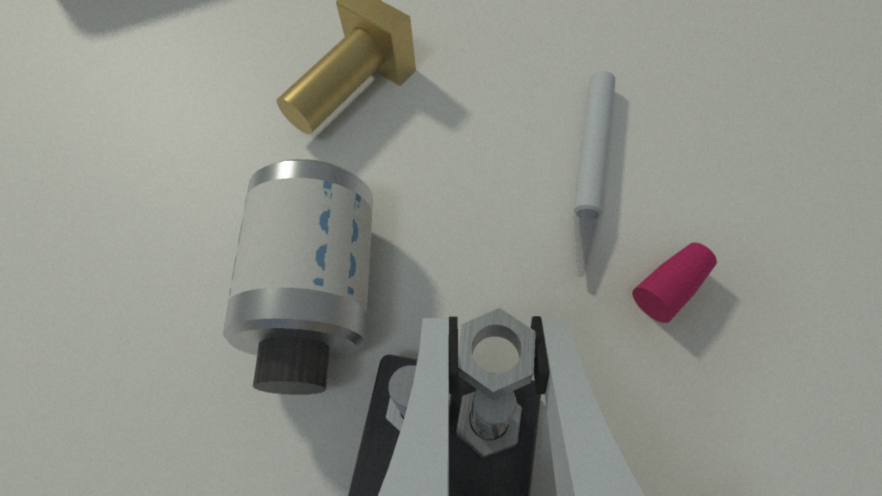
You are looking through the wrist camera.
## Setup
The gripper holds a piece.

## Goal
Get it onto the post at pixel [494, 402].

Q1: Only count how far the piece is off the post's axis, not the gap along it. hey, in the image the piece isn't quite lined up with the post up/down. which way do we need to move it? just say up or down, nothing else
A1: down
